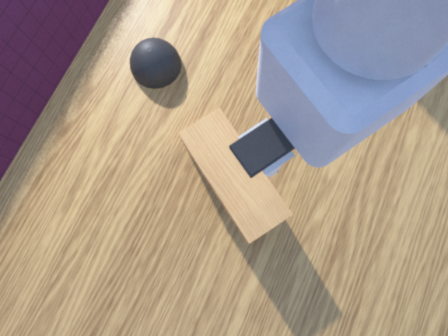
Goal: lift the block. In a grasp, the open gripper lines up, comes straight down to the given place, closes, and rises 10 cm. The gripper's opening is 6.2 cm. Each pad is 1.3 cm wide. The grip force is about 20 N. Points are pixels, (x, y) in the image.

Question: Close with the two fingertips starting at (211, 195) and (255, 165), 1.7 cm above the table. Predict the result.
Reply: It's held firmly, and lifts cleanly.
